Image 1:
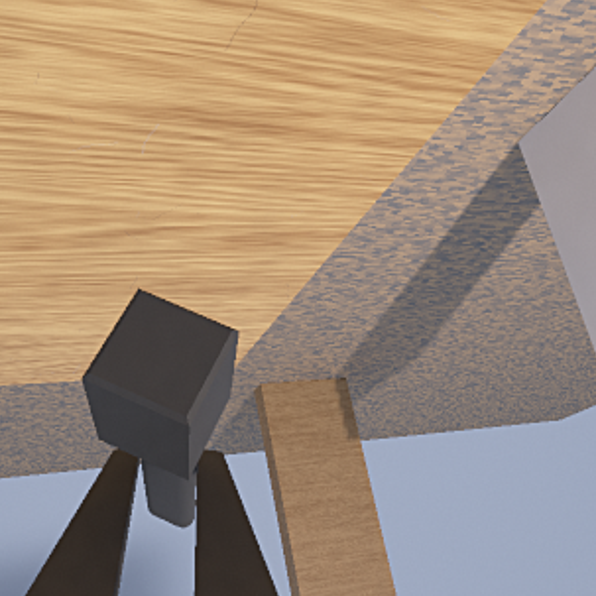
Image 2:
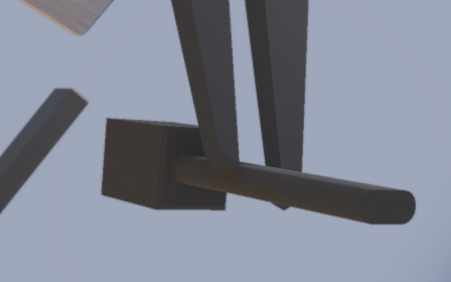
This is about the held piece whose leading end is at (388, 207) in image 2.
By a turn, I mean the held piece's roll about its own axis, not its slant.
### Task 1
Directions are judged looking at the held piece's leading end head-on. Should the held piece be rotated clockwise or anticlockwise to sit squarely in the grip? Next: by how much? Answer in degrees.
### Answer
24° clockwise

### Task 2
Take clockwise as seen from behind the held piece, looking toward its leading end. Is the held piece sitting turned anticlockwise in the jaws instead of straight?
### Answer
no

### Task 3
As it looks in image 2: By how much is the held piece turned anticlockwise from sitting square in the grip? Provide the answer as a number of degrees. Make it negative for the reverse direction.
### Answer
24

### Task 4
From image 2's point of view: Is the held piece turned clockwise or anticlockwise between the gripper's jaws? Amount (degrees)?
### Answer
24° anticlockwise
